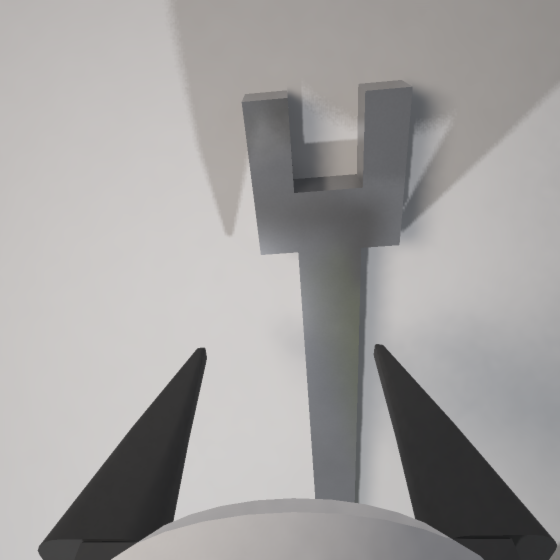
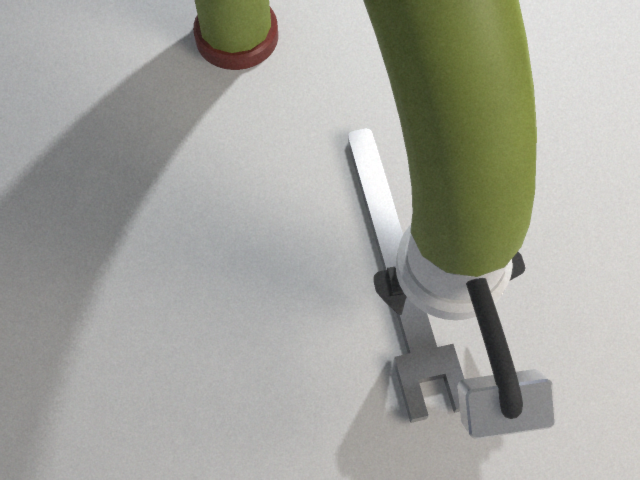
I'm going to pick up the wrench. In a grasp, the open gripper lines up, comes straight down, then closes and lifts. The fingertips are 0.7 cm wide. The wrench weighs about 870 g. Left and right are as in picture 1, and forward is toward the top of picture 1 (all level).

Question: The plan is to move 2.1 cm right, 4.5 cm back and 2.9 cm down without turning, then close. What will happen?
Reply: It's held firmly, and lifts cleanly.

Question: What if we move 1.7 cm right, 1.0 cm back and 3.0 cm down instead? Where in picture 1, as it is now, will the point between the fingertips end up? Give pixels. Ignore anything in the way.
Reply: (326, 323)

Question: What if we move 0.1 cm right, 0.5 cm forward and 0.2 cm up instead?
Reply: (294, 343)

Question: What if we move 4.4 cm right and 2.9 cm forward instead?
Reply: (423, 287)
